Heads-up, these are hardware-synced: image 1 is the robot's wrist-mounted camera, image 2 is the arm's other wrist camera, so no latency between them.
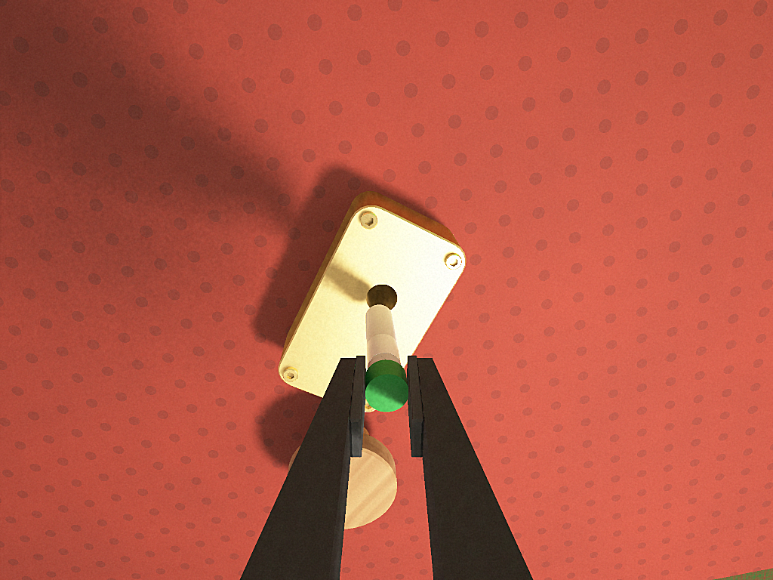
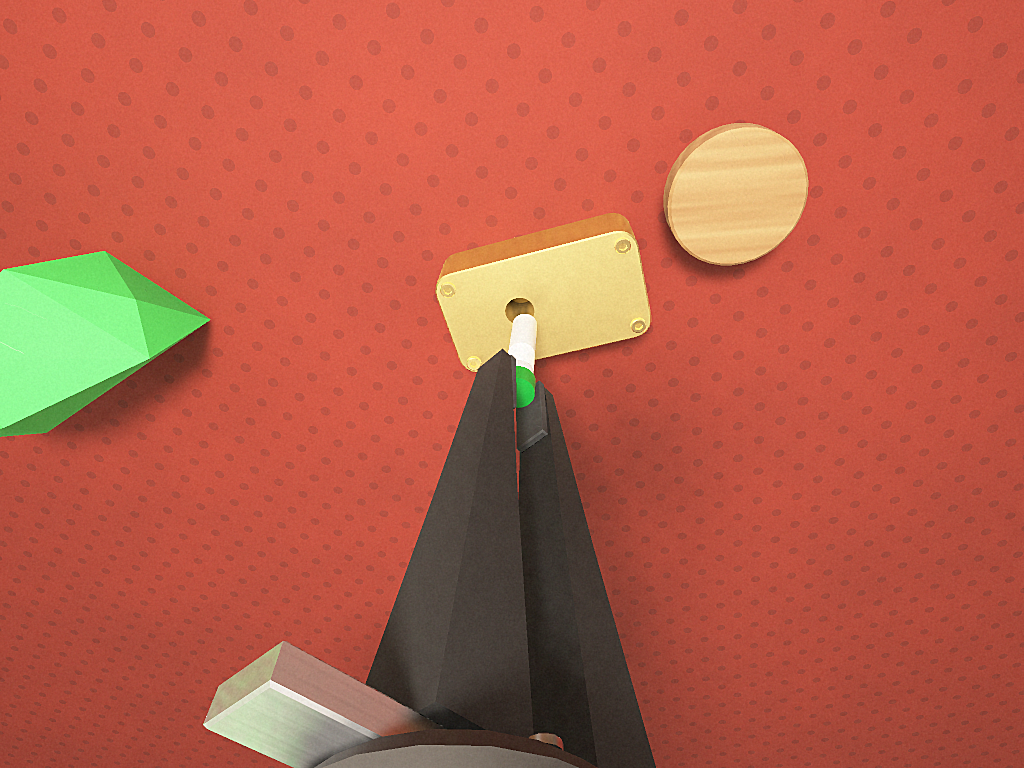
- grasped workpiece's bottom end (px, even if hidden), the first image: (378, 315)
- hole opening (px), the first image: (381, 298)
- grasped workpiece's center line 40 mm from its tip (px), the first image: (385, 379)
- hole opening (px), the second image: (519, 311)
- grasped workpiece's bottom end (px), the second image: (524, 323)
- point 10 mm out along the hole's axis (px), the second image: (519, 322)
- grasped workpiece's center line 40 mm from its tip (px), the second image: (518, 382)
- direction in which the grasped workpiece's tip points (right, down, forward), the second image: [0.07, -0.53, 0.84]
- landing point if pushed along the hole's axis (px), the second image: (525, 311)
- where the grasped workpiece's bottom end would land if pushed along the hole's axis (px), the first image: (377, 302)

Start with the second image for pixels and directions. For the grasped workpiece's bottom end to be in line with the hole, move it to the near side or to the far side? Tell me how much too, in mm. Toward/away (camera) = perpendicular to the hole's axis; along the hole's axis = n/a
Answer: 0.0 mm

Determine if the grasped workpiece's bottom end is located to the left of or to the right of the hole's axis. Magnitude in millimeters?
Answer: right, 2.2 mm

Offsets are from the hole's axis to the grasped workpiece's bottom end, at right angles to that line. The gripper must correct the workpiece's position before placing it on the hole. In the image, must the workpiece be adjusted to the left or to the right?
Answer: To the left

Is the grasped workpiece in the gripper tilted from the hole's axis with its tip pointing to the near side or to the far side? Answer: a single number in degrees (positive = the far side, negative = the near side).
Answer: -1

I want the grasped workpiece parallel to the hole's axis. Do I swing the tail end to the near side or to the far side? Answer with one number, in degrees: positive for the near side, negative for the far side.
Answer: +1

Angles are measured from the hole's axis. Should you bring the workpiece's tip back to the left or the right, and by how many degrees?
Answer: The left, 2°

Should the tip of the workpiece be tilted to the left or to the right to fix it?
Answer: The tip should be tilted to the left.

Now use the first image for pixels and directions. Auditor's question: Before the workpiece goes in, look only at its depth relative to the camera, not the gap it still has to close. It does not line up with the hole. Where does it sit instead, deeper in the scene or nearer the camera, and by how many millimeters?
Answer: Deeper in the scene, 1.4 mm

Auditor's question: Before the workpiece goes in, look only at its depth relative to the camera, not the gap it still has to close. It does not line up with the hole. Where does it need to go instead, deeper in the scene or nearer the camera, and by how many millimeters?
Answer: Nearer the camera, 1.4 mm

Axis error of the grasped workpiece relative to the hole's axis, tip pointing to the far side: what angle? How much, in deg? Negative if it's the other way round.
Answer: +2

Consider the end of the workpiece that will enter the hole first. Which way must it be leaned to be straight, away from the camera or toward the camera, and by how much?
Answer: Toward the camera, 2°
